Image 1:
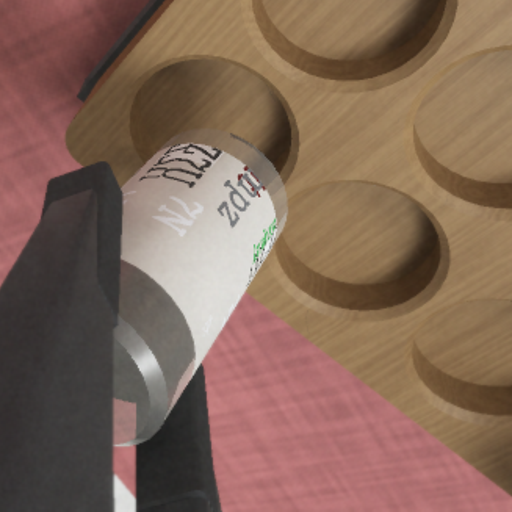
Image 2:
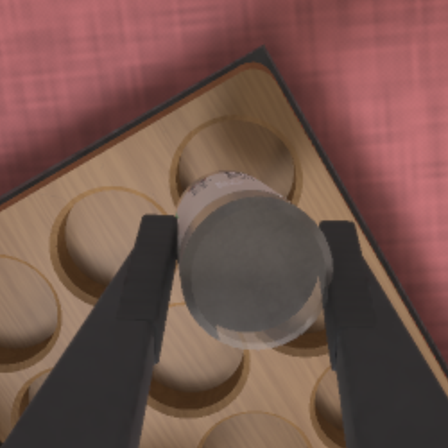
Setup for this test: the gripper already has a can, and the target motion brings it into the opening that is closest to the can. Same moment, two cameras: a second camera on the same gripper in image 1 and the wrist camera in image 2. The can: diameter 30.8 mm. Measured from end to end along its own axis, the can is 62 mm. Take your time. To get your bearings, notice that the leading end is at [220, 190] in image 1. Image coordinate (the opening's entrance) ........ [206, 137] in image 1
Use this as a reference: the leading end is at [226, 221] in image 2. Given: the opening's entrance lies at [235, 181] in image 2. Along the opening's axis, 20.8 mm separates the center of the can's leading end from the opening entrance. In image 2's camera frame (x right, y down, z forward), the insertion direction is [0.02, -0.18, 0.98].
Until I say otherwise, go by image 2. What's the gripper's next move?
Swing the can's tail end 7° left and 10° to the far side, pivoting on its leading end. Move the can 6.8 mm to the near side. Then push it straight in.
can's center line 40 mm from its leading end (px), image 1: [136, 296]
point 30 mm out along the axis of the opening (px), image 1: [178, 210]
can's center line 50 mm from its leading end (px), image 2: [250, 261]
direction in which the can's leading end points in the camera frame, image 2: [-0.11, -0.02, 0.99]
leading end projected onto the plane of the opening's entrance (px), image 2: [227, 200]
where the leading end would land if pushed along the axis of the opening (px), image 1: [236, 140]
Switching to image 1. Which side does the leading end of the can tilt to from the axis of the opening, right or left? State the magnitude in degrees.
right, 12°
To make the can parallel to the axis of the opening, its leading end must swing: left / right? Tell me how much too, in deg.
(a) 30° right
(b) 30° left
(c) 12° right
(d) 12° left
d
